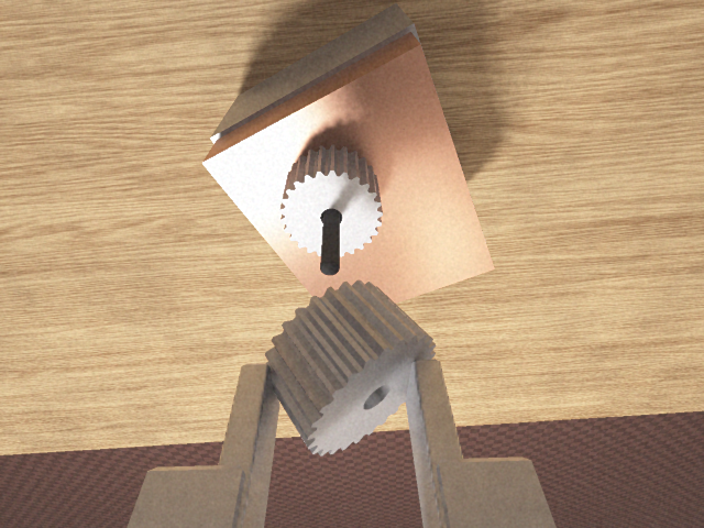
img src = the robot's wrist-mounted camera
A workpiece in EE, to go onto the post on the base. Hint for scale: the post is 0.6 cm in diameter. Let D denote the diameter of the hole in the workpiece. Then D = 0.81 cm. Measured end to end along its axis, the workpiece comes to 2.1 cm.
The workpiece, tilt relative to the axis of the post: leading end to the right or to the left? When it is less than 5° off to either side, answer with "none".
left

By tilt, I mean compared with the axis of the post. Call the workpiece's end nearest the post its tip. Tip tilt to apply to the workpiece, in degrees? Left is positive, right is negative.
-35°

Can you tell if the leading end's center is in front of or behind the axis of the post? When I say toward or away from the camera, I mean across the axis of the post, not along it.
behind

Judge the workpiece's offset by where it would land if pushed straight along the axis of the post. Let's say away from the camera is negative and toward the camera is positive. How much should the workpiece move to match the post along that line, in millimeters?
+3.2 mm

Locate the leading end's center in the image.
[328, 337]

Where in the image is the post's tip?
[329, 269]

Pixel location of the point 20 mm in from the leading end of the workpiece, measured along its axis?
[375, 395]

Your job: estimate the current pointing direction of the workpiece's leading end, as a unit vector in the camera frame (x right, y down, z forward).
[-0.59, -0.55, 0.59]

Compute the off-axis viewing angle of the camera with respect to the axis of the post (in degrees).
42°

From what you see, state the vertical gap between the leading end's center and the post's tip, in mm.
23.5 mm

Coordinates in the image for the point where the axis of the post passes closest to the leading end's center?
[327, 329]

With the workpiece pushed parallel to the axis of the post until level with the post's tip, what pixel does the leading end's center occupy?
[330, 277]
